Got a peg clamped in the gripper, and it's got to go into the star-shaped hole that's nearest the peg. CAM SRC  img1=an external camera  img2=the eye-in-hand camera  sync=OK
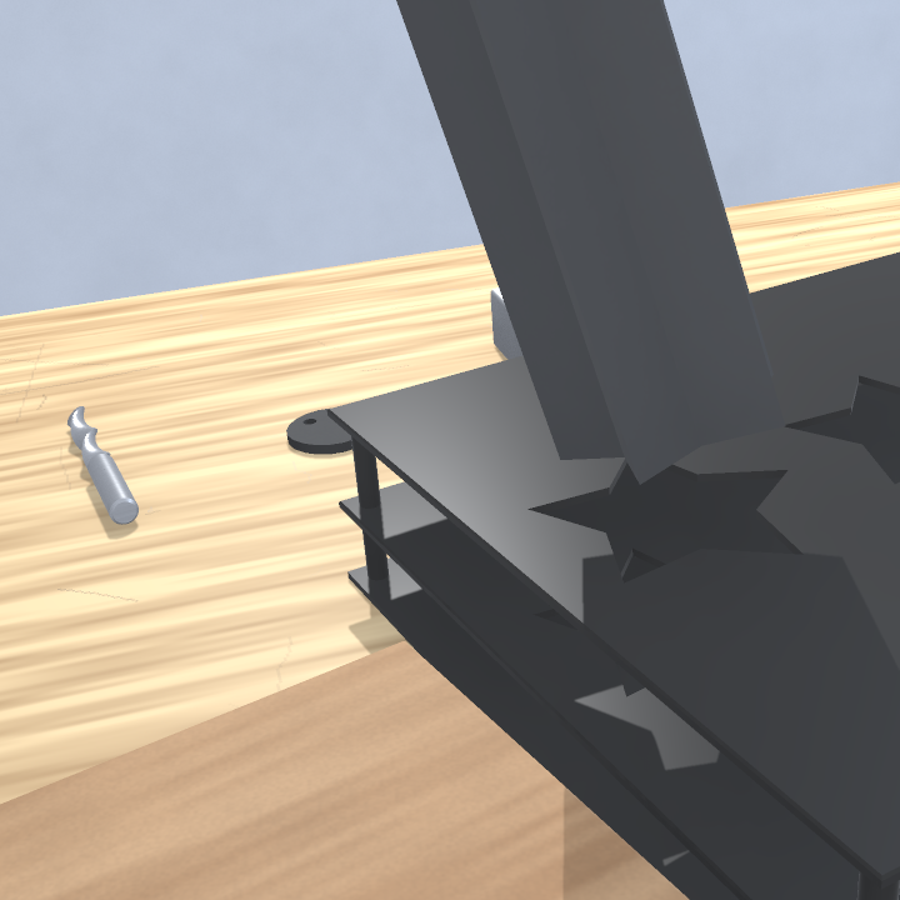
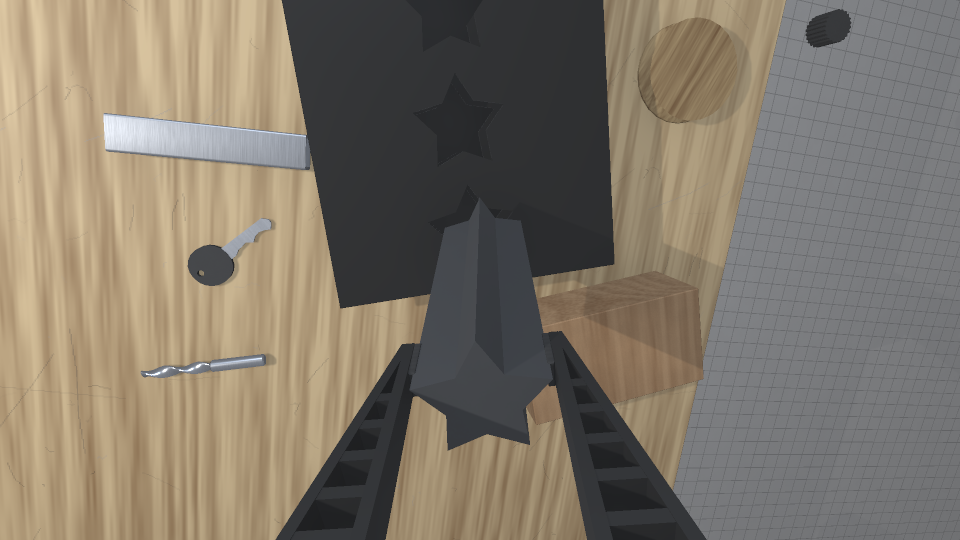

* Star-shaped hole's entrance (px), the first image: (673,509)
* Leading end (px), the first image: (679,427)
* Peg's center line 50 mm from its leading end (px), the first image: (590,154)
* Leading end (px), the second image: (483,235)
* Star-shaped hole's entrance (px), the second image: (472,230)
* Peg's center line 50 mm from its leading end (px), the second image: (483,275)
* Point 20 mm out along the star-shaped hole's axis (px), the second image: (479,235)
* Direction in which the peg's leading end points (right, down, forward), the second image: [0.01, -0.42, 0.91]
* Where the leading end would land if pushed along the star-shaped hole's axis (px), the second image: (477,231)
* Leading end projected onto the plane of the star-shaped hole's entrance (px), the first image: (679,516)
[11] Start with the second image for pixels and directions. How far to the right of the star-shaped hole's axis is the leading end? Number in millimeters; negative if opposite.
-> 2.8
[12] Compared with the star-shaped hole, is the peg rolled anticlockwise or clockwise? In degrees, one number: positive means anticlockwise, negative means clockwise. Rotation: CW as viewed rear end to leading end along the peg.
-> 1
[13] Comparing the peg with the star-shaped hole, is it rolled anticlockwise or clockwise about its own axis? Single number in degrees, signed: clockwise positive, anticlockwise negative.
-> -1
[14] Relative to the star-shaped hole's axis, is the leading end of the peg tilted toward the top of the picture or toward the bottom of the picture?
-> Up
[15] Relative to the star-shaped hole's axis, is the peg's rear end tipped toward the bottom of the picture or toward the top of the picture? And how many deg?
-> Down, 12 degrees
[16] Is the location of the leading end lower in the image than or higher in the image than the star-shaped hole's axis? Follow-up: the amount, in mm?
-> Lower, 0.5 mm
